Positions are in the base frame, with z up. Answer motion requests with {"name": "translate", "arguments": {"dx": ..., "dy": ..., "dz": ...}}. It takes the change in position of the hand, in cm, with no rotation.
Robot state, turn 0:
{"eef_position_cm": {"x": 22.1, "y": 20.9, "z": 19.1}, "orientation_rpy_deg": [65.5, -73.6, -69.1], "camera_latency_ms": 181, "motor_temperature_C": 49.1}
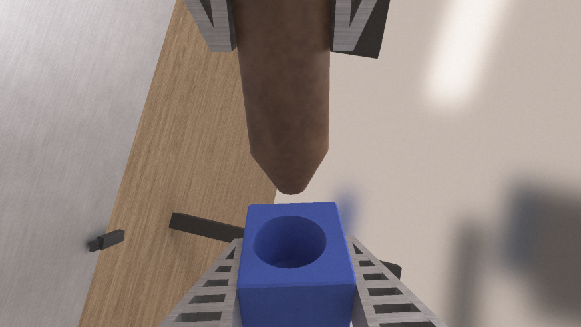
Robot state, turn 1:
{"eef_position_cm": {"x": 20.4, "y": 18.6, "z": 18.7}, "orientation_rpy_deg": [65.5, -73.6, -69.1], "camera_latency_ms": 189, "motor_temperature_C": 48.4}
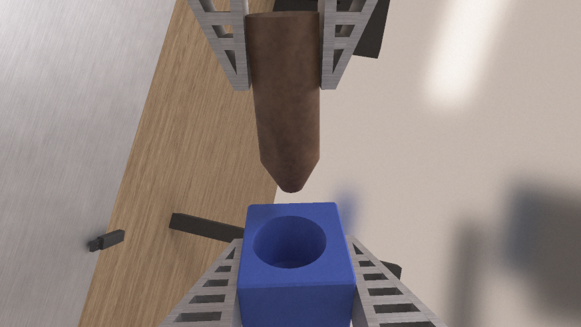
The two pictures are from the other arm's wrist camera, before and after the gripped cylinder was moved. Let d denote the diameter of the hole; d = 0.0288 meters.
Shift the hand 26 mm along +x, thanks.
{"name": "translate", "arguments": {"dx": 2.6, "dy": 0.0, "dz": 0.0}}
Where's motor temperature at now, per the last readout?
48.4 C
